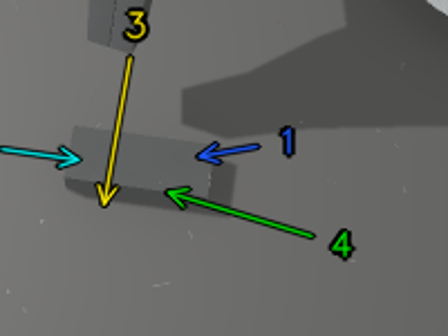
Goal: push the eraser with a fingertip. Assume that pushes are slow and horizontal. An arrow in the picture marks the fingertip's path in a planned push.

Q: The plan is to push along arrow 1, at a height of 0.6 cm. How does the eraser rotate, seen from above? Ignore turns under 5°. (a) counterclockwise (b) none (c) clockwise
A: b
